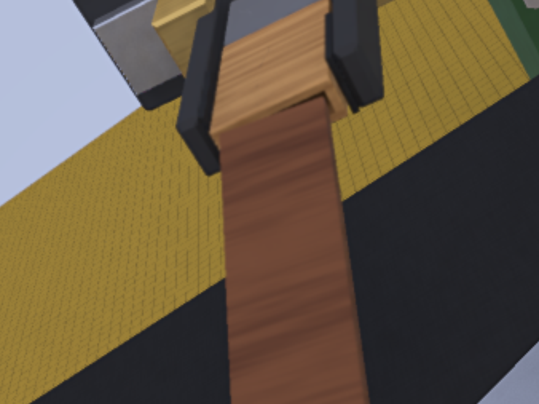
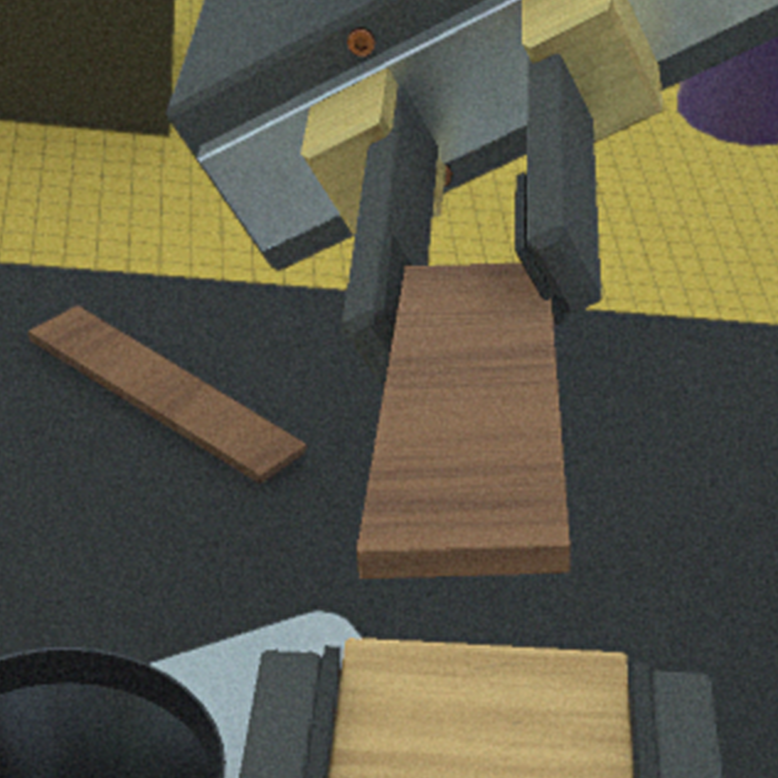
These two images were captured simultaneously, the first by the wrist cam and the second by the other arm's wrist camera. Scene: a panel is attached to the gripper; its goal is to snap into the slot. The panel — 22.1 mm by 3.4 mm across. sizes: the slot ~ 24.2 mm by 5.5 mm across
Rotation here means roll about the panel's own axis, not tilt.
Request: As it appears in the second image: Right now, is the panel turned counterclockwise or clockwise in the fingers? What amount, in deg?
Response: clockwise, 24.4°
